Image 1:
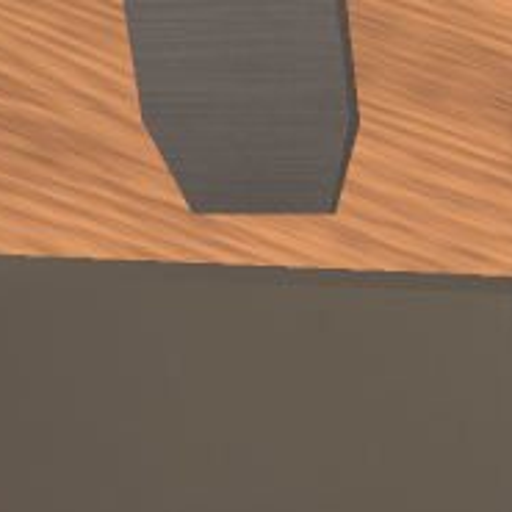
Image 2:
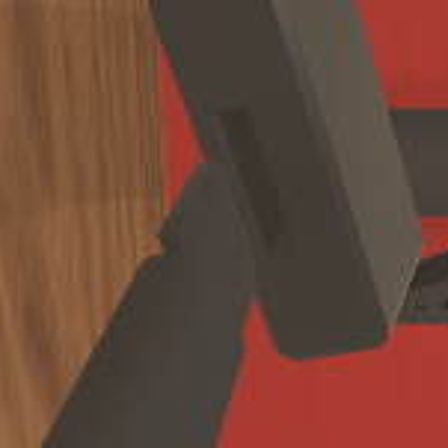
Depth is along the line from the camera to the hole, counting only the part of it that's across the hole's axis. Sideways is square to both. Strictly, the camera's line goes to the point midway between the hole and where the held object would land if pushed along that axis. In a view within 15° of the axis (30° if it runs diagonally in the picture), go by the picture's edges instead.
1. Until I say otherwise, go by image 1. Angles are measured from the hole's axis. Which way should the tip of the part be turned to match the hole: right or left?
Left

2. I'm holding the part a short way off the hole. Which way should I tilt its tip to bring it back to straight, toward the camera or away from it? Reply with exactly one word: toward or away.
toward

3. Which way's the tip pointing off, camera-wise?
Away from the camera.

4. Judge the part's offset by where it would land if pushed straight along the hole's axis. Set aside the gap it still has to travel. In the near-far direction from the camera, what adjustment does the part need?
Move it nearer the camera.

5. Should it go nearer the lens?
Yes

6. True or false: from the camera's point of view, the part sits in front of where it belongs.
False
